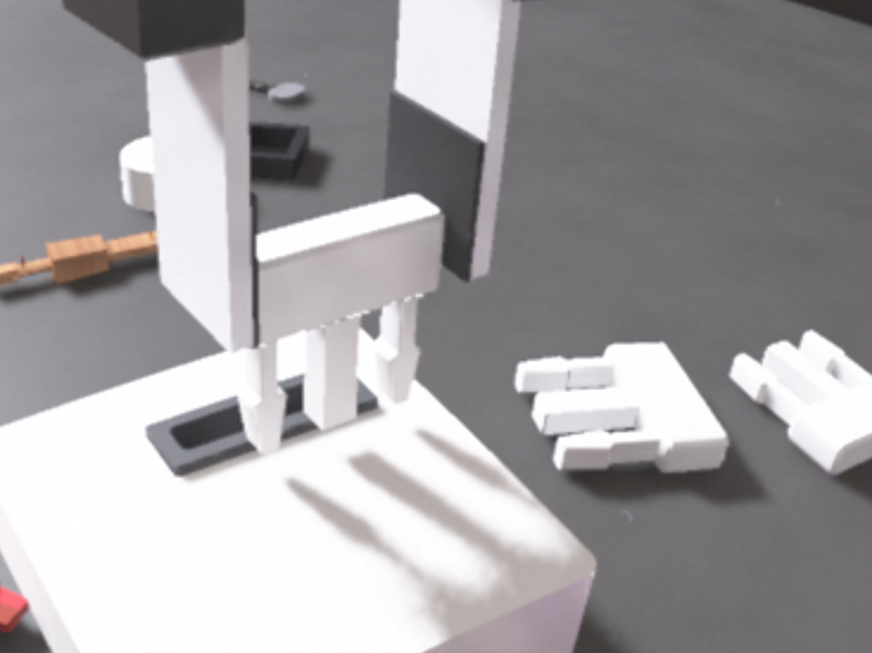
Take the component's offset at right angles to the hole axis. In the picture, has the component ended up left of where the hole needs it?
No
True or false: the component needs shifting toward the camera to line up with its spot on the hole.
False
